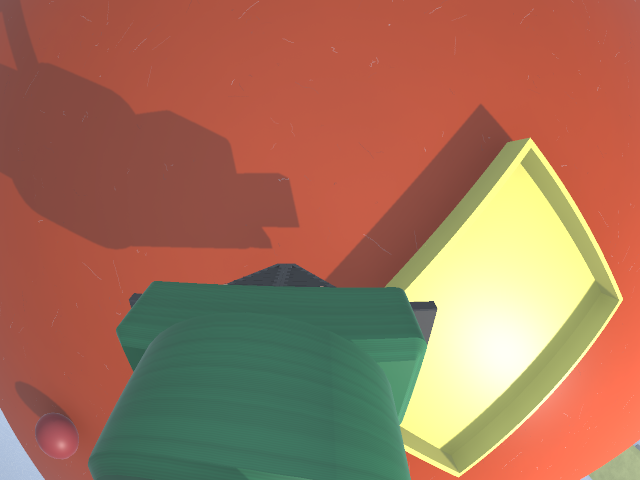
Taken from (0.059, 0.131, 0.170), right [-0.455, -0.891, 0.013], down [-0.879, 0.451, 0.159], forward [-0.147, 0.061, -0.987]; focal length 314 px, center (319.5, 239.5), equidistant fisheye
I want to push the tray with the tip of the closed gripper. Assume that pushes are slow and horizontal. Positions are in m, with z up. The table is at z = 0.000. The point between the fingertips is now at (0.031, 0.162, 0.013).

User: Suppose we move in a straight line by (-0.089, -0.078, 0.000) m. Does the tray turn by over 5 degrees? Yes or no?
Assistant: No

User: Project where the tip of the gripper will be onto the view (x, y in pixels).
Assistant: (474, 334)

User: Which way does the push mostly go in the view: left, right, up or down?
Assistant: right

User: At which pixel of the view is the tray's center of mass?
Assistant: (491, 334)
